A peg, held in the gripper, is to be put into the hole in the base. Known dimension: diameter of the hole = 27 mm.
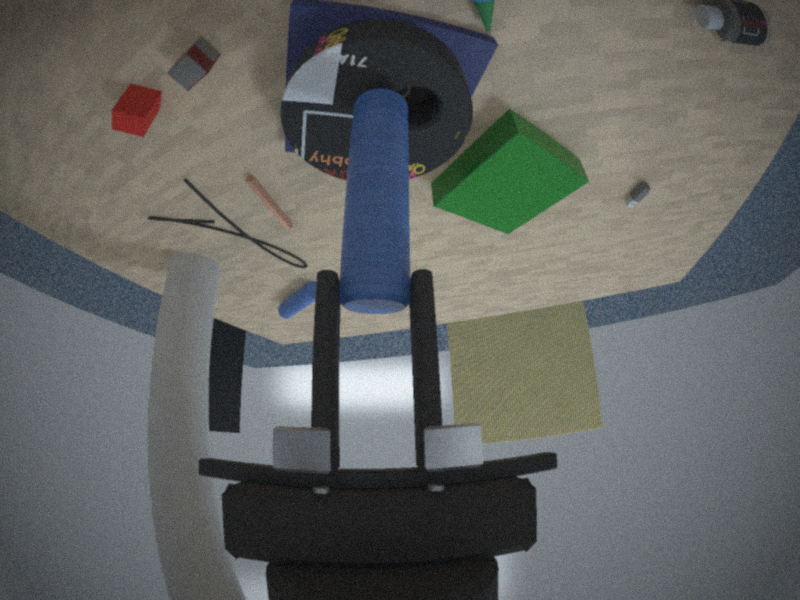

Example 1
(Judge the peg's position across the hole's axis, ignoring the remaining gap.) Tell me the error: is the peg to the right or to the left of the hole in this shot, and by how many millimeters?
To the left, 17.1 millimeters
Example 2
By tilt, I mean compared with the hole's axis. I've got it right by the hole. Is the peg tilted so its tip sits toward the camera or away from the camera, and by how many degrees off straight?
Tip toward the camera, 6°
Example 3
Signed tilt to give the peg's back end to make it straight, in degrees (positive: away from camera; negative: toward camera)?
-6°
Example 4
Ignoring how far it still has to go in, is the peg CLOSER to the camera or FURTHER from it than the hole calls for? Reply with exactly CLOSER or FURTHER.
CLOSER
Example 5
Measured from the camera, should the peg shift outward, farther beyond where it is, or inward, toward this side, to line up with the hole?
Outward
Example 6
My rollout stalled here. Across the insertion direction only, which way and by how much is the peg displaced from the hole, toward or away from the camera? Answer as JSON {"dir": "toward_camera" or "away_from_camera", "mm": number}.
{"dir": "toward_camera", "mm": 8.8}
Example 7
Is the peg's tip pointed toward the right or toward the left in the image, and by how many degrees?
Toward the right, 2°
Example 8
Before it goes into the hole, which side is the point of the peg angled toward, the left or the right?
It's angled toward the right.
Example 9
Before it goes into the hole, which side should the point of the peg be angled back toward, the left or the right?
It should be angled back toward the left.
